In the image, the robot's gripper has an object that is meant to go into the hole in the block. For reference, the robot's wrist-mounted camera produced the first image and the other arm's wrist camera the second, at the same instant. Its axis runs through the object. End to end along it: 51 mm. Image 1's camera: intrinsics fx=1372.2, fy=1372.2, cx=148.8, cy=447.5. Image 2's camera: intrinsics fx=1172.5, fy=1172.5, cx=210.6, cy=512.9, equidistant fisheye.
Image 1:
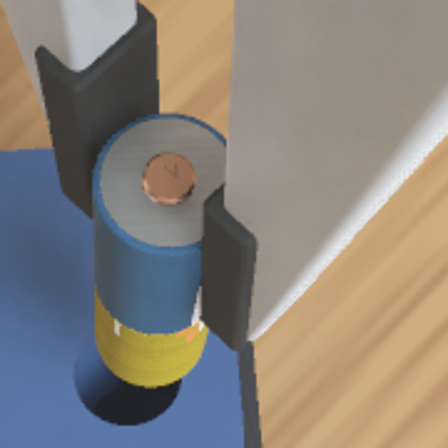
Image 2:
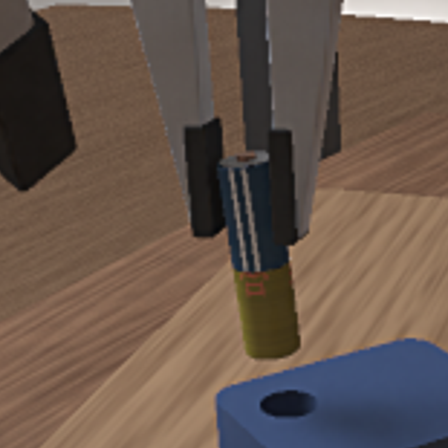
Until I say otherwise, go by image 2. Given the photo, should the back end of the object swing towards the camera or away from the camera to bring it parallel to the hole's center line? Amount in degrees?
towards, 2°

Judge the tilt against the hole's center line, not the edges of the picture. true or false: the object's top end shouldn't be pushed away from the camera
true

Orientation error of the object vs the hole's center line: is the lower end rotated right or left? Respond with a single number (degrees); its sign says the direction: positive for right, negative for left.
4

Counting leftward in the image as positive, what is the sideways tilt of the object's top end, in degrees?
4°

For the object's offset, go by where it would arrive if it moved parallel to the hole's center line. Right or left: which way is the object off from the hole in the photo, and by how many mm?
Left, 3.3 mm

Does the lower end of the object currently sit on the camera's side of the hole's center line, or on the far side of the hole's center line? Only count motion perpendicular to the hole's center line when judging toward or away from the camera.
camera's side
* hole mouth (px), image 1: (127, 373)
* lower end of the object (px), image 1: (150, 333)
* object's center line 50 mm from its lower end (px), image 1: (168, 181)
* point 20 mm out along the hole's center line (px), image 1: (121, 324)
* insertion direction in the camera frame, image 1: [0.03, 0.26, 0.97]
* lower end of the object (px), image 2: (273, 349)
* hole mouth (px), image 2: (288, 404)
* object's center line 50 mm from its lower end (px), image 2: (246, 159)
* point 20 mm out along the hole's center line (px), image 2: (285, 334)
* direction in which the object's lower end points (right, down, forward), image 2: [0.15, 0.85, 0.51]
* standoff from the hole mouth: 16.6 mm
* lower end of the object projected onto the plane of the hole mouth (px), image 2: (276, 407)
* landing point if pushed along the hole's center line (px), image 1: (153, 374)
